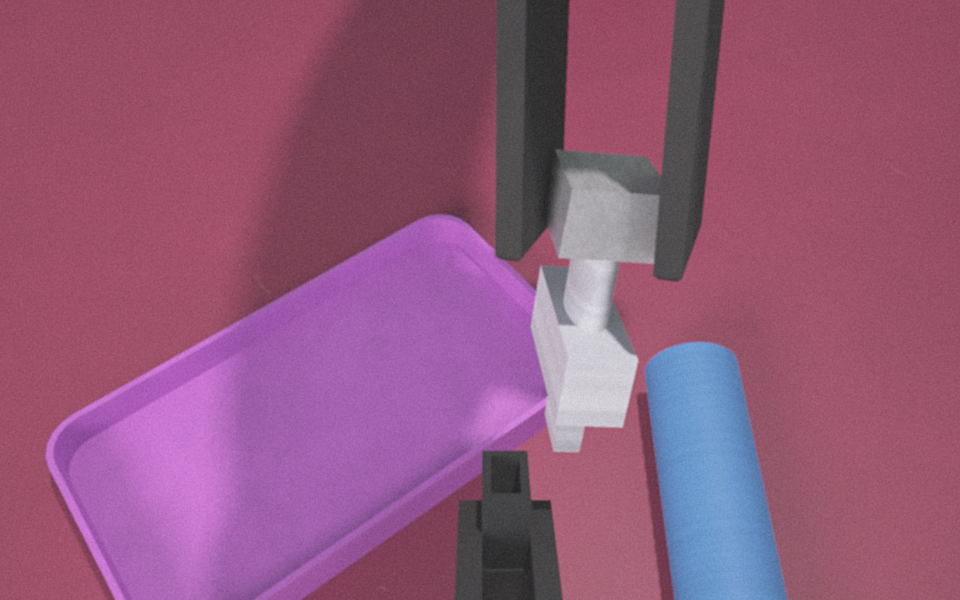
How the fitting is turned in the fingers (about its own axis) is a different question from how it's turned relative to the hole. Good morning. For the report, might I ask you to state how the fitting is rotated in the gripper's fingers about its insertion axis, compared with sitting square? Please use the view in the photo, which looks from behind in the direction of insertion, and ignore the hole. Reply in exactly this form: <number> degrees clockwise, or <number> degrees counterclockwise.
24.0 degrees counterclockwise
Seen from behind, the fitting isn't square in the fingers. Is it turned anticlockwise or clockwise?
anticlockwise
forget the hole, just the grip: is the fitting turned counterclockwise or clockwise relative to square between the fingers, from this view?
counterclockwise
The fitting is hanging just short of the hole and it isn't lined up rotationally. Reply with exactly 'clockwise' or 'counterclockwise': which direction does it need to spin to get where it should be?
clockwise
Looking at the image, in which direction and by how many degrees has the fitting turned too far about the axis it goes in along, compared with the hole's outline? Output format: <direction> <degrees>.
counterclockwise 5.2
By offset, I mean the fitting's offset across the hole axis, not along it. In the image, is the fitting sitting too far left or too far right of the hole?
Right
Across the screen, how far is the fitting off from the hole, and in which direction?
8.4 mm to the right
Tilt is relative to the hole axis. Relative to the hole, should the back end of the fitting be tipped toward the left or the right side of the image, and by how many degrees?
Toward the left side, 6.7 degrees
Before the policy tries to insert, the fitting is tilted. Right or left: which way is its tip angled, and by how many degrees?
Left, 6.7 degrees
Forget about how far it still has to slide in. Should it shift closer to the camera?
Yes
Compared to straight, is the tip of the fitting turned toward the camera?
No
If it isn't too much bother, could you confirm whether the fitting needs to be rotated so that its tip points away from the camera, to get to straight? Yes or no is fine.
No
